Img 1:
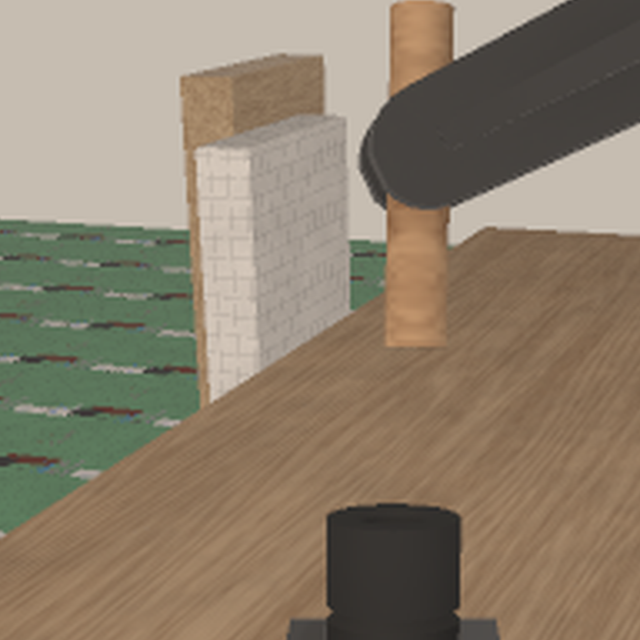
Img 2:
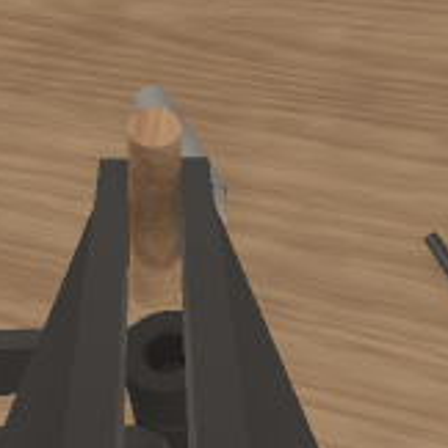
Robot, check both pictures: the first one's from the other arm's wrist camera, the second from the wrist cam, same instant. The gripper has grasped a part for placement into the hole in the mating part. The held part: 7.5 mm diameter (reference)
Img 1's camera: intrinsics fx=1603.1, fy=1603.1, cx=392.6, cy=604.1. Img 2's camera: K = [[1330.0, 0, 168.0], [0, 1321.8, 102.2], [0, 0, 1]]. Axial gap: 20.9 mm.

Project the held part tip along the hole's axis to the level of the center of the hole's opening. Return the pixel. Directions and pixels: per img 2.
x=169, y=362
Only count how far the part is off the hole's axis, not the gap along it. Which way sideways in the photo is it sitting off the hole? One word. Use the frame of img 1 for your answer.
right
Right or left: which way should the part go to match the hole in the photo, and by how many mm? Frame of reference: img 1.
Left, 2.5 mm
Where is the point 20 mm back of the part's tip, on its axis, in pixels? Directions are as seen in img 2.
x=154, y=213
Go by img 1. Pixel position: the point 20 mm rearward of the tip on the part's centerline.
x=418, y=177
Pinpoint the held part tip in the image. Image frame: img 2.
x=155, y=290
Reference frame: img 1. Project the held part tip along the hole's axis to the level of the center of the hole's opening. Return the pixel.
x=414, y=516
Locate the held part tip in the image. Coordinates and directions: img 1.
x=415, y=346
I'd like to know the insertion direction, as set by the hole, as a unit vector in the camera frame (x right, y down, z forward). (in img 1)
[0.00, 0.97, 0.25]
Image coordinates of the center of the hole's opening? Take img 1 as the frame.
x=393, y=516
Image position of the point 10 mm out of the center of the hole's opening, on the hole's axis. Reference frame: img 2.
x=161, y=316
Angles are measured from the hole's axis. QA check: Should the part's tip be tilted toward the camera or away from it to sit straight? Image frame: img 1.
The tip should be tilted 6° away from the camera.
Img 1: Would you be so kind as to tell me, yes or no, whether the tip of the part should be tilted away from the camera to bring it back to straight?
Yes
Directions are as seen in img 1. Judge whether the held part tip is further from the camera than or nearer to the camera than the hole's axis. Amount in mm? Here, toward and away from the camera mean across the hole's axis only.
0.5 mm further
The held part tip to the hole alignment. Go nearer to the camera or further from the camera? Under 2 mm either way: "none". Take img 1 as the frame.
none
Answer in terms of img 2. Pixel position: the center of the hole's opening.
x=167, y=350
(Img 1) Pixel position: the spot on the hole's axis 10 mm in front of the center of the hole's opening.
x=394, y=436
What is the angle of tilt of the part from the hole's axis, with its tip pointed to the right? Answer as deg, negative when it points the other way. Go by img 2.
-6
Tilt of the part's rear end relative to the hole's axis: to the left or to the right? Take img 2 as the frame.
Right
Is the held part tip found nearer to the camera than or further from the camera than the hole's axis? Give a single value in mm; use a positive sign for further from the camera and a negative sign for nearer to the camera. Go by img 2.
-2.6
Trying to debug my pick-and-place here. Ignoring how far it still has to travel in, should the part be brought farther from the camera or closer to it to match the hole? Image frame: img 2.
Farther
